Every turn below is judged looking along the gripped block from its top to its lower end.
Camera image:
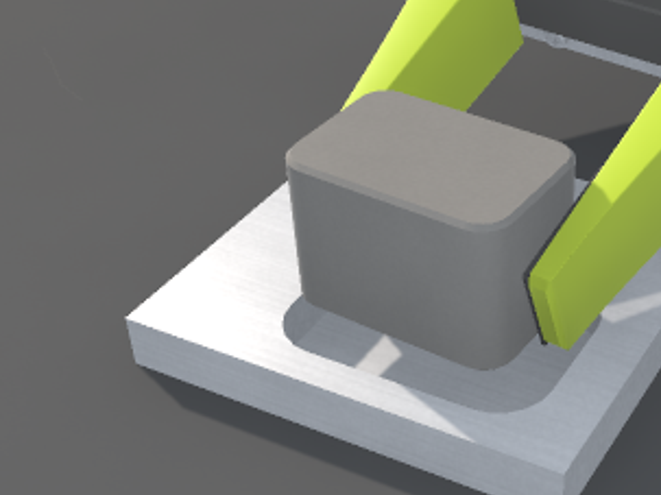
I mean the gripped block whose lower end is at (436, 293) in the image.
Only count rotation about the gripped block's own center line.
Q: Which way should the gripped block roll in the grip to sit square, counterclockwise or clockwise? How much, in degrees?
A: 2.7° clockwise
